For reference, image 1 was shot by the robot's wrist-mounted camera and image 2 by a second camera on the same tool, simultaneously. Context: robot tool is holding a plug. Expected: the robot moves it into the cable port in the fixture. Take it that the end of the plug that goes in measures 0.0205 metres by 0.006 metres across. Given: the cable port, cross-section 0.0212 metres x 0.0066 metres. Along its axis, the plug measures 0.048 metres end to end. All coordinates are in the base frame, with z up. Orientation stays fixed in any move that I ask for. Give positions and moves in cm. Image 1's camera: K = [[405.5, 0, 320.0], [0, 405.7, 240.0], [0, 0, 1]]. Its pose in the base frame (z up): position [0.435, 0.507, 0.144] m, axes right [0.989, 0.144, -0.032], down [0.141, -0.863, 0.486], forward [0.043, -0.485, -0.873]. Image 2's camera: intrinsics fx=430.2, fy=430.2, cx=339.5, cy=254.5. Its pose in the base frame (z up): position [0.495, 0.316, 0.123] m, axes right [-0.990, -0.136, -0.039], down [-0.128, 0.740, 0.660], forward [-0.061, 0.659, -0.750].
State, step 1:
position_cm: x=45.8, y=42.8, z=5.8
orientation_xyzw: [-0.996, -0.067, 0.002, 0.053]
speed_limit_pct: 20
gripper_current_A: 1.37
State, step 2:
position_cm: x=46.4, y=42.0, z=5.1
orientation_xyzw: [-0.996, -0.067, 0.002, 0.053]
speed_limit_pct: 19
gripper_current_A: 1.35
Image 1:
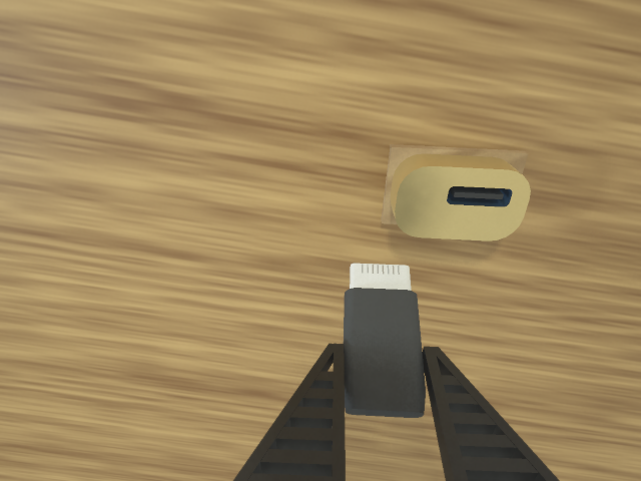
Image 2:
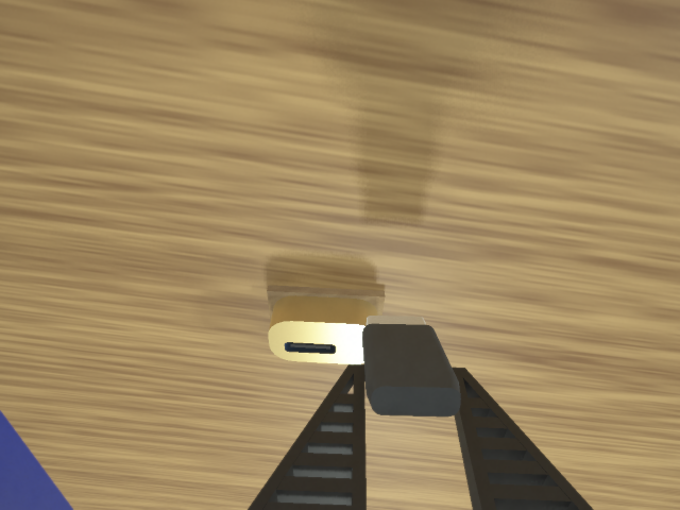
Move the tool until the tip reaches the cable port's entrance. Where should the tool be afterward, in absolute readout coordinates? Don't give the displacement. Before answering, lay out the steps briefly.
Now at x=46.4, y=42.0, z=5.1
Move by x=2.8, y=2.9, z=-0.7
x: 46.4 + 2.8 = 49.2
y: 42.0 + 2.9 = 44.9
z: 5.1 - 0.7 = 4.4
So: x=49.2, y=44.9, z=4.4

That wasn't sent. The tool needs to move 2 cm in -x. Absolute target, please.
x=44.4, y=42.0, z=5.1
